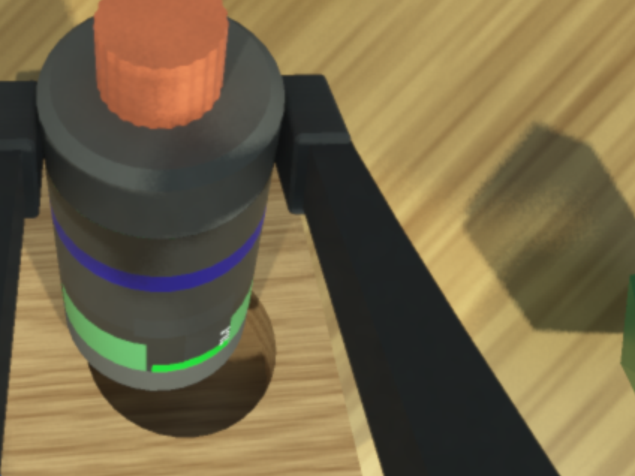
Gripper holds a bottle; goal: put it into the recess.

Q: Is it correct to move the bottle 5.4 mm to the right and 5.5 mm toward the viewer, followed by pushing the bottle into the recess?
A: No. Tilt the bottle's back end 4° toward the viewer, pivoting on its leading end. Then make that move, and guide it straight in.

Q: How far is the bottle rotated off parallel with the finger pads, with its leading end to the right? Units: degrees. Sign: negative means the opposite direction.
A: 1

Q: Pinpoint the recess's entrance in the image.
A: (179, 342)

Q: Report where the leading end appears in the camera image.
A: (154, 309)

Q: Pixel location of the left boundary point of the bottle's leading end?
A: (76, 300)

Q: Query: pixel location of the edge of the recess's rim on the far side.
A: (187, 257)

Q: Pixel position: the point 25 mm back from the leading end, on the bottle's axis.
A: (155, 241)

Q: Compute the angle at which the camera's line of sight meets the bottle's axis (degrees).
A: 27

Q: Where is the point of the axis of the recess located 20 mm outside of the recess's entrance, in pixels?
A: (185, 298)

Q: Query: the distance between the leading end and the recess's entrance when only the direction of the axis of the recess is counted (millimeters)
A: 1.2

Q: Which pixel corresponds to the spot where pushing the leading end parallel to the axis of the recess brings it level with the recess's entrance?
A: (154, 311)
